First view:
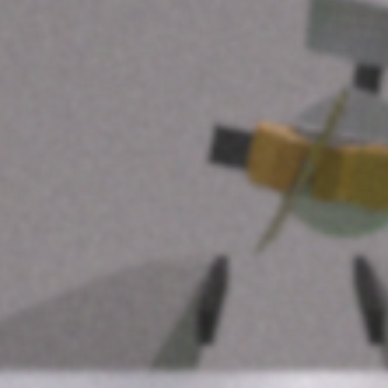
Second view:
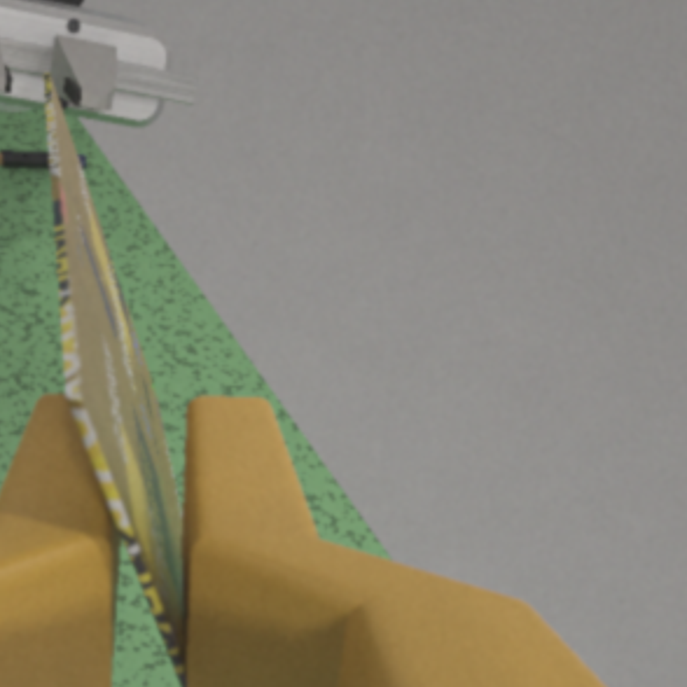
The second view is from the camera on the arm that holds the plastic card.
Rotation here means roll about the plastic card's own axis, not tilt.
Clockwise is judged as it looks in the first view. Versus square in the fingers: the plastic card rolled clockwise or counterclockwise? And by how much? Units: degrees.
clockwise, 17°
